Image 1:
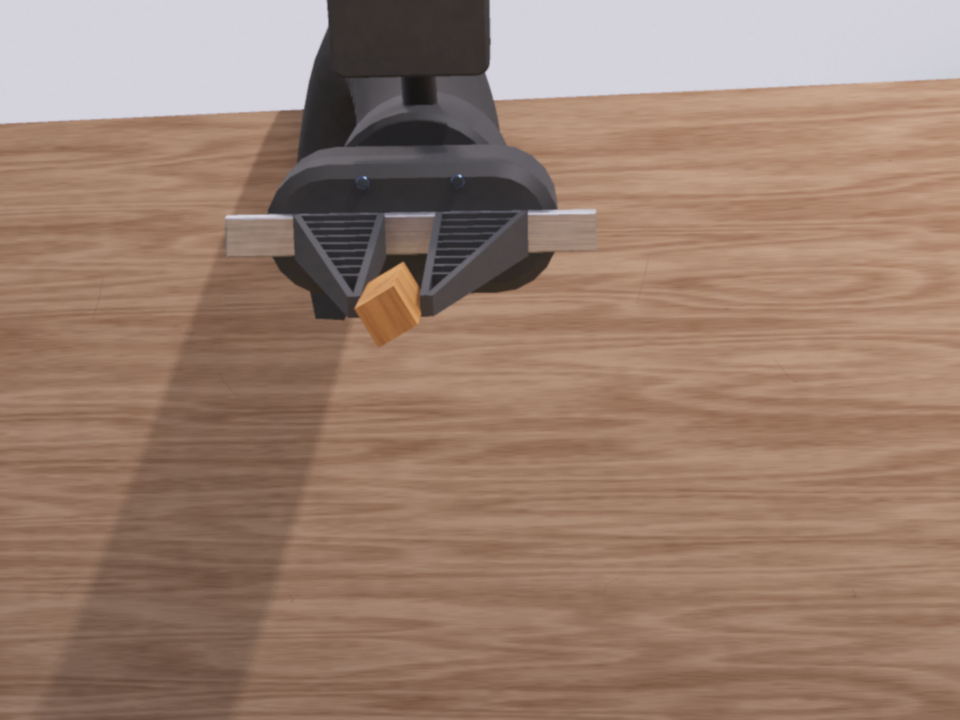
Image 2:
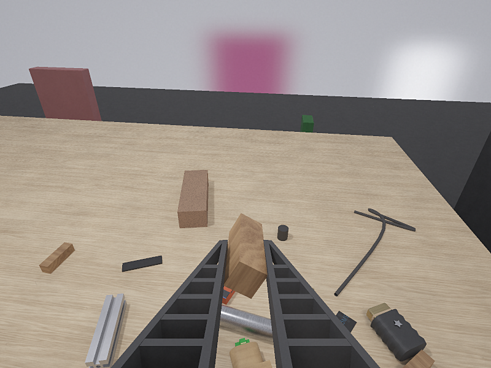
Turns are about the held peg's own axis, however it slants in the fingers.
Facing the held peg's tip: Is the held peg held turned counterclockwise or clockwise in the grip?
counterclockwise
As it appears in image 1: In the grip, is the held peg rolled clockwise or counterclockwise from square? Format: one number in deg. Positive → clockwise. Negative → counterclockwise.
-30
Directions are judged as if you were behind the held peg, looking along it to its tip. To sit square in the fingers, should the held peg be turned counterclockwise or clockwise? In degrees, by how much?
counterclockwise, 30 degrees
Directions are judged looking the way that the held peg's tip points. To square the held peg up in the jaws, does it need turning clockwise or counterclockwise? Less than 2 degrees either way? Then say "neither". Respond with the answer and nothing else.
counterclockwise
